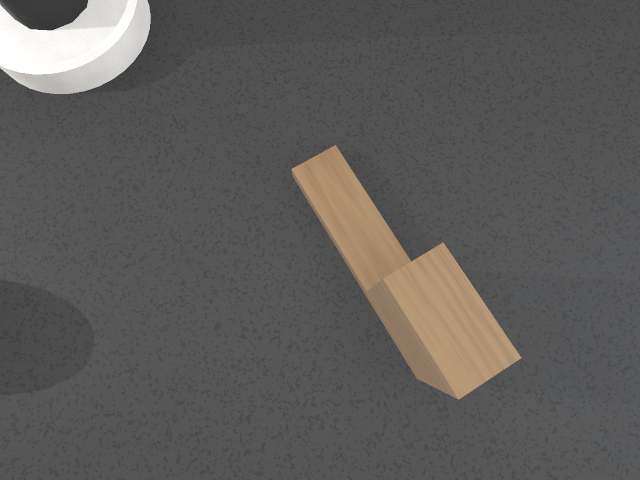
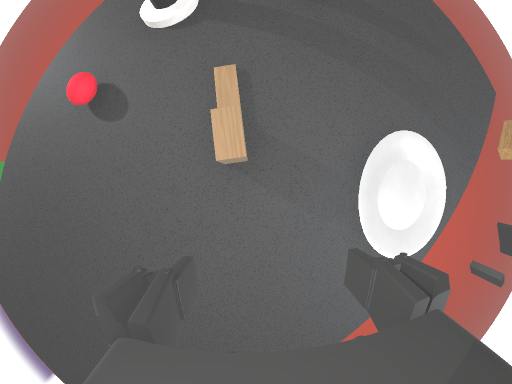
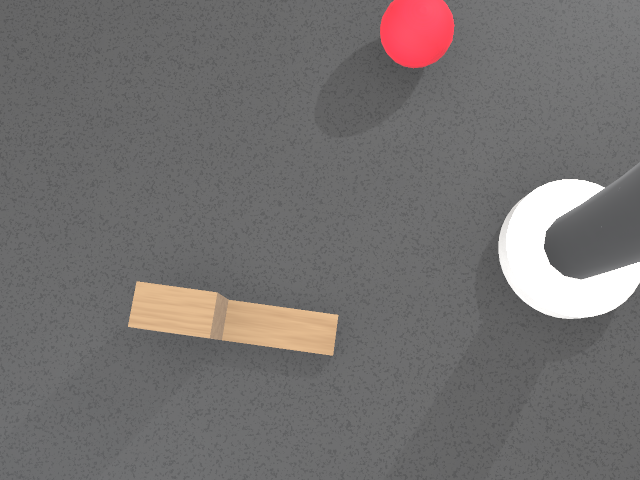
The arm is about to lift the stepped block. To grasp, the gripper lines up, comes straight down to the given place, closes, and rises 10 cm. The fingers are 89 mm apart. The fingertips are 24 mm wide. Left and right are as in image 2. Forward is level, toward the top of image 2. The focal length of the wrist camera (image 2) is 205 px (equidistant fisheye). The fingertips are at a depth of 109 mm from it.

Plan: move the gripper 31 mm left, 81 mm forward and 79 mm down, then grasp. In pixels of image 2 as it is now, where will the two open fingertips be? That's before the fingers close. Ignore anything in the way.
(183, 150) and (280, 146)

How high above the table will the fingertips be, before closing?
45 mm

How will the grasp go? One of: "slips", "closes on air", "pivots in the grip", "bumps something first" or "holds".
holds

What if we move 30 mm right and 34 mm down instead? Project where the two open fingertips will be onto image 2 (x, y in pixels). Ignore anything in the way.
(248, 254) and (361, 245)

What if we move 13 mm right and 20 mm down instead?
(222, 262) and (350, 253)

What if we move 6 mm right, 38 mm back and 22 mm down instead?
(216, 305) and (334, 298)

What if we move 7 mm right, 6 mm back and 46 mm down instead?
(219, 255) and (329, 250)

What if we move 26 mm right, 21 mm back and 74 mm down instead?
(245, 258) and (336, 252)

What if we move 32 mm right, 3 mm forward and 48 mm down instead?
(251, 244) and (356, 236)

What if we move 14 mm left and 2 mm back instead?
(174, 276) and (324, 273)

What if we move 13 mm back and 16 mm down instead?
(203, 281) and (334, 274)
